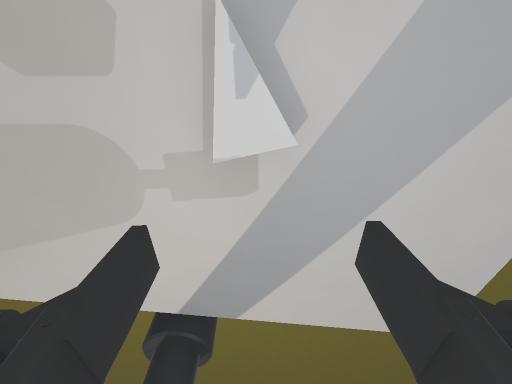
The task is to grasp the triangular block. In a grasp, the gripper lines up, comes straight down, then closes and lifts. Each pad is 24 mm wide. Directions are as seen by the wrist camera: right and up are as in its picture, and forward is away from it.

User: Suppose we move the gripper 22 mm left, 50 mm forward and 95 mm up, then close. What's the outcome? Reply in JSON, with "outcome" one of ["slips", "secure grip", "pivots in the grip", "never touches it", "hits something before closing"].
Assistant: {"outcome": "secure grip"}

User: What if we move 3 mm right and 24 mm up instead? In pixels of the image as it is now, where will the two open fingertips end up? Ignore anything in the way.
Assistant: (159, 190) and (365, 186)

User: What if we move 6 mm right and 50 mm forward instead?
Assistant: (198, 228) and (332, 225)
